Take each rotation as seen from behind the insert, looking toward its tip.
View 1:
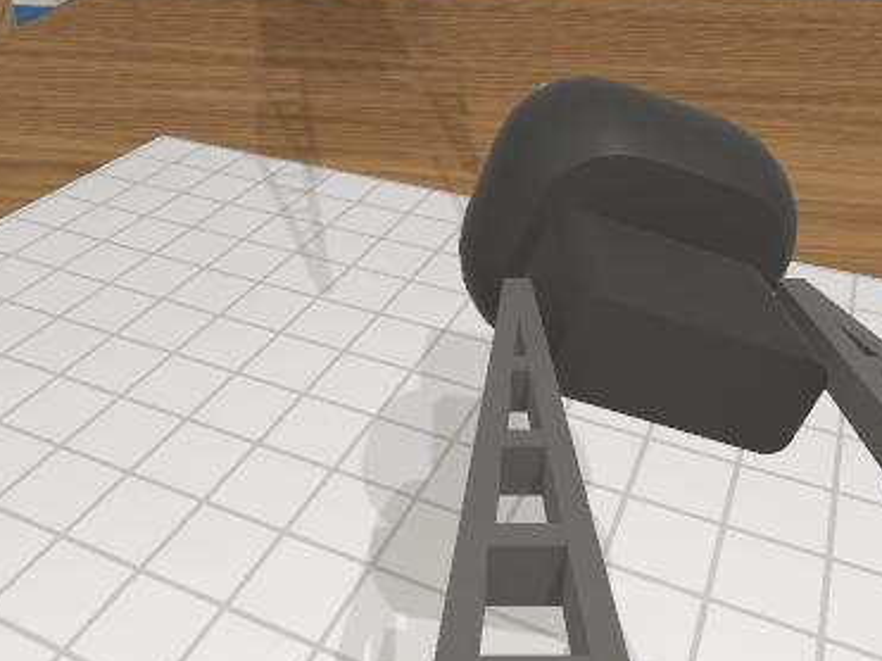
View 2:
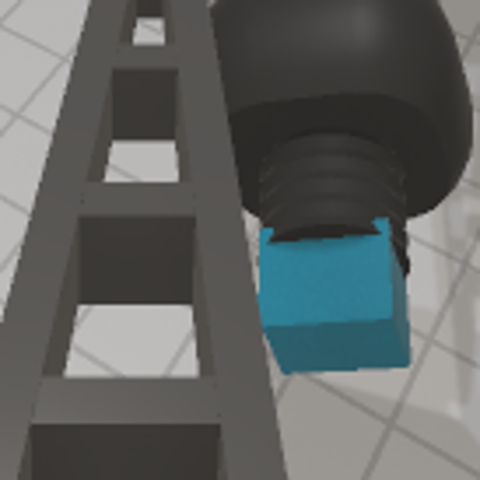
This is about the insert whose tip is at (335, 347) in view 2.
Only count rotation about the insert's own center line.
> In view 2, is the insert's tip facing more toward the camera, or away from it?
Toward
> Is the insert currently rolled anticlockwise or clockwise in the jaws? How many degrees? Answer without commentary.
Clockwise, 19 degrees
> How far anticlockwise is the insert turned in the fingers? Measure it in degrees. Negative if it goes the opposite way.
-19
